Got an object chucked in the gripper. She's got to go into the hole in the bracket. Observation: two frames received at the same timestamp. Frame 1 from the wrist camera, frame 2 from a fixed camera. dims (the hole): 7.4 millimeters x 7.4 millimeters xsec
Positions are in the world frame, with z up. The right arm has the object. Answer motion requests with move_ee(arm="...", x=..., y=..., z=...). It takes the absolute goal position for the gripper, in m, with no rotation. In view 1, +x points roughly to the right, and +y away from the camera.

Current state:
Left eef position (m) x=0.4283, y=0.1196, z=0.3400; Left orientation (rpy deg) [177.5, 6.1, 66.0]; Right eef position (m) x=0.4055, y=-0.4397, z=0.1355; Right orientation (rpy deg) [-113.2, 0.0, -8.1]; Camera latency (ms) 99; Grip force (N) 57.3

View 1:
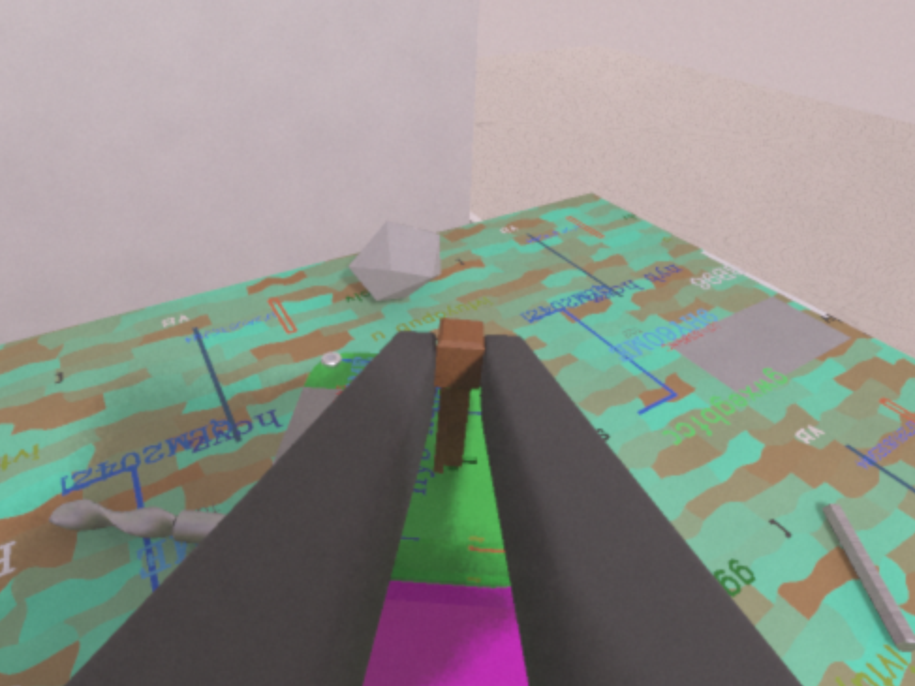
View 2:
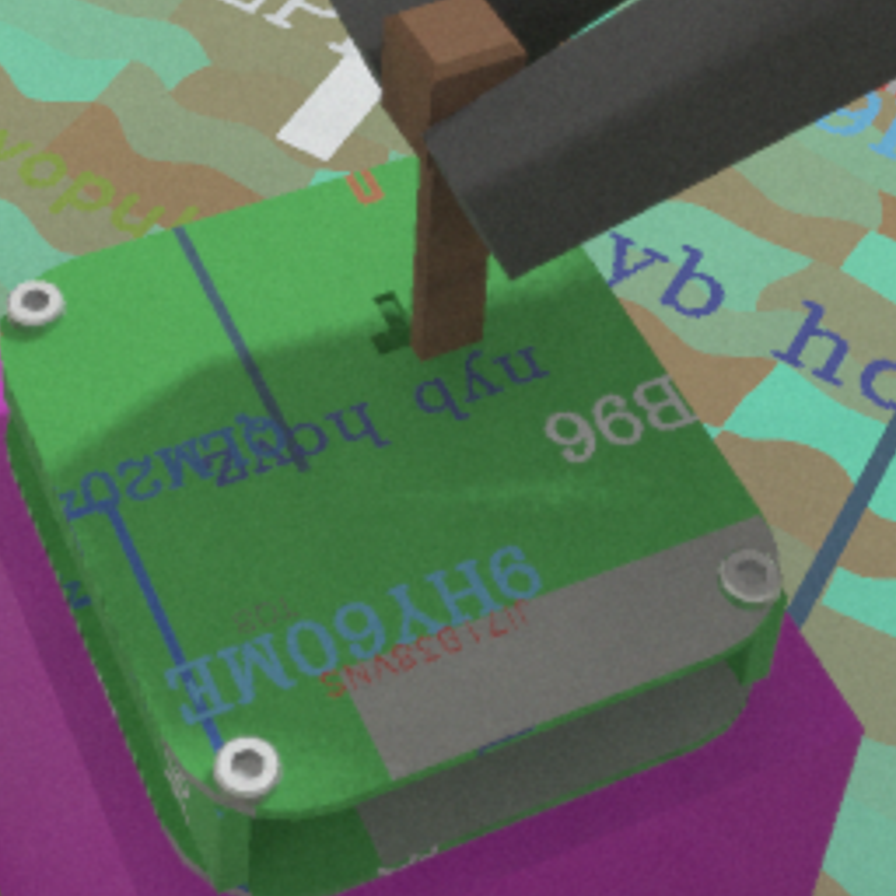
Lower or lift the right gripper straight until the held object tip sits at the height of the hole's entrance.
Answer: move_ee(arm="right", x=0.4055, y=-0.4397, z=0.1342)
